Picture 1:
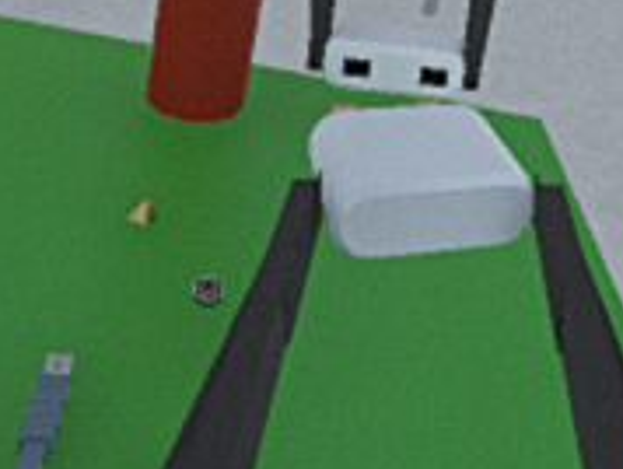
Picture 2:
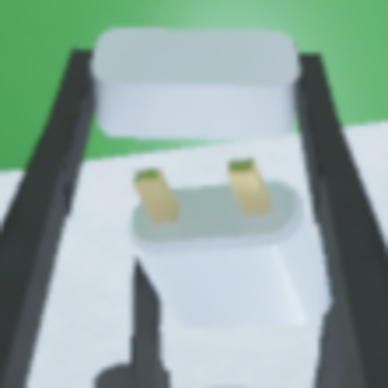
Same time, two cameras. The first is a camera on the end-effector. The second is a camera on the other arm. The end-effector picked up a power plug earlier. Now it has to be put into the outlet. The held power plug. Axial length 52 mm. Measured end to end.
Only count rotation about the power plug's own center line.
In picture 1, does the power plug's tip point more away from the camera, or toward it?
Away
